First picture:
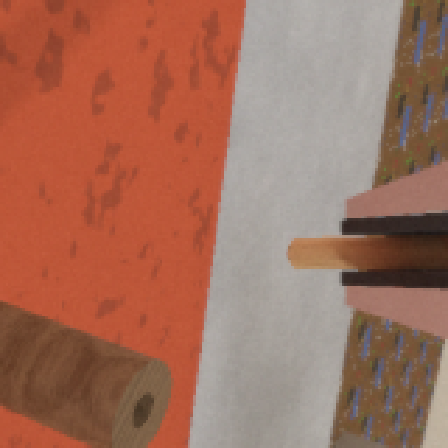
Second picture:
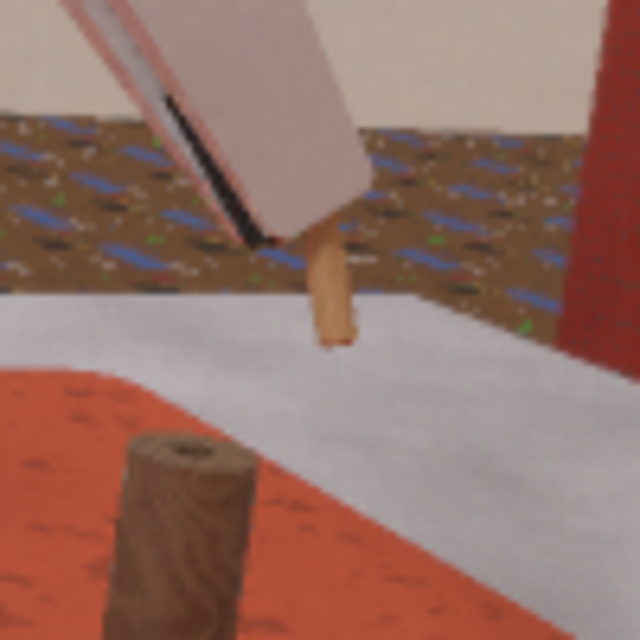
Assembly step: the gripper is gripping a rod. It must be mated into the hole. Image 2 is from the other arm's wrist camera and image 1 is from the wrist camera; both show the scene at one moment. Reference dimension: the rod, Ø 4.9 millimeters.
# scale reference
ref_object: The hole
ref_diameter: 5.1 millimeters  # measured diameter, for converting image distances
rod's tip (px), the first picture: (294, 253)
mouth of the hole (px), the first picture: (143, 410)
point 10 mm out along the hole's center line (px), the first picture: (206, 436)
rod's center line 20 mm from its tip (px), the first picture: (412, 252)
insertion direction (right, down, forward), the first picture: [-0.87, -0.26, 0.42]
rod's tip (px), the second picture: (339, 345)
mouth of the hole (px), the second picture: (193, 450)
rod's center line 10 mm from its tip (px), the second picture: (325, 260)
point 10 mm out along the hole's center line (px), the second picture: (206, 359)
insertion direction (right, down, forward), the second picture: [-0.13, 0.98, 0.12]
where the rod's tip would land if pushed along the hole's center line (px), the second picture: (330, 403)
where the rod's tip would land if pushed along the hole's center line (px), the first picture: (254, 242)
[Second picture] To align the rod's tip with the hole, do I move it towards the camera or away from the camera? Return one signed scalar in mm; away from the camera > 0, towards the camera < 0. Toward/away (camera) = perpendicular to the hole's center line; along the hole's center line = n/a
-30.5
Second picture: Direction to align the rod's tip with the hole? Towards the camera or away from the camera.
towards
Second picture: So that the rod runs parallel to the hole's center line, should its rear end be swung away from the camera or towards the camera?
towards
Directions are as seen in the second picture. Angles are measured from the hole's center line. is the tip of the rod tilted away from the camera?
no
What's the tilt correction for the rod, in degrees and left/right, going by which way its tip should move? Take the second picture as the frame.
17.5° left
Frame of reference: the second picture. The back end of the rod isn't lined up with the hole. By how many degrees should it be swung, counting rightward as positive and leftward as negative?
+17.5°
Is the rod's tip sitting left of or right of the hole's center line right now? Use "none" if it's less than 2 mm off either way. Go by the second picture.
right
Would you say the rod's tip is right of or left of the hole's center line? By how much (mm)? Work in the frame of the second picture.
right, 14.4 mm
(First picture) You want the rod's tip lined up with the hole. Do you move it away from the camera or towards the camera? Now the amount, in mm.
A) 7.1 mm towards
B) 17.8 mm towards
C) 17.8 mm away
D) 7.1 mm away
B
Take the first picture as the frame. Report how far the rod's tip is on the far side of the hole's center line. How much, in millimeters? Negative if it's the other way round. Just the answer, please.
17.8
